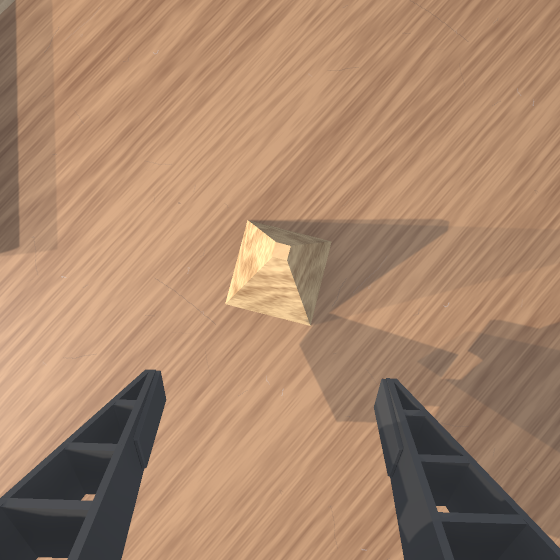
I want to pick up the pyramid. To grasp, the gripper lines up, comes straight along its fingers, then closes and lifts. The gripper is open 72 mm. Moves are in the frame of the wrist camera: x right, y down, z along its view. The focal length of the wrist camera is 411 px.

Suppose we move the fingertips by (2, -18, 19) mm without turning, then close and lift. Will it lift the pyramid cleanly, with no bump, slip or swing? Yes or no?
No

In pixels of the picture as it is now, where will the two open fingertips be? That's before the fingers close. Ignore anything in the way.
(183, 326) and (370, 333)
